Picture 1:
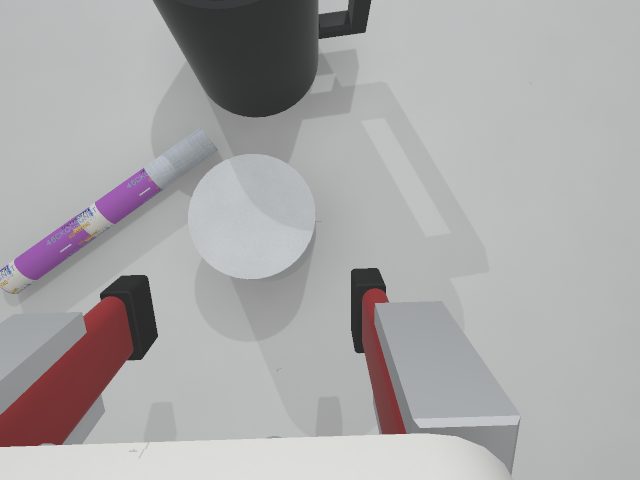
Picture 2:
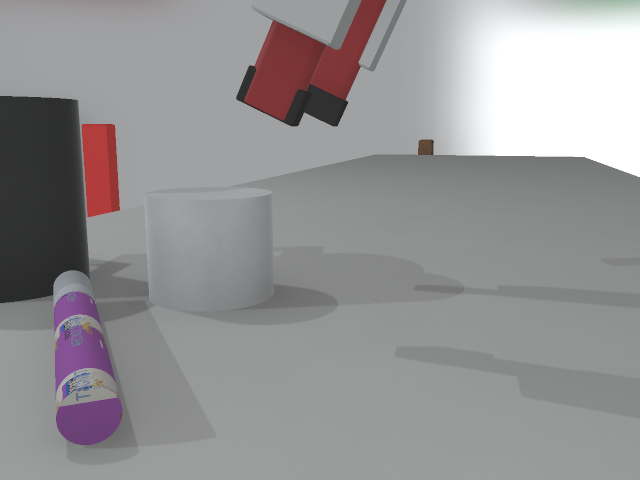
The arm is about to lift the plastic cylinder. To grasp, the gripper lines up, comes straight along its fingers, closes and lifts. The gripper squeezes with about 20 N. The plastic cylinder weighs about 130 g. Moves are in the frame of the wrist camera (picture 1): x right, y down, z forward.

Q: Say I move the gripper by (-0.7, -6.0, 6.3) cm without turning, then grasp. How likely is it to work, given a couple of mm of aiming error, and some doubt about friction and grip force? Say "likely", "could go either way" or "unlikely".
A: likely

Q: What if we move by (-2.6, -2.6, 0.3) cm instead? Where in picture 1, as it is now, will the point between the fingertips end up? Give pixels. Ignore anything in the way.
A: (183, 233)

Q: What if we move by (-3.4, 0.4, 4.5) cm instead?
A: (197, 296)

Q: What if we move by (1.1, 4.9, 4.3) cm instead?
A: (291, 391)

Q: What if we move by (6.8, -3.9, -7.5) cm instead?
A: (571, 147)
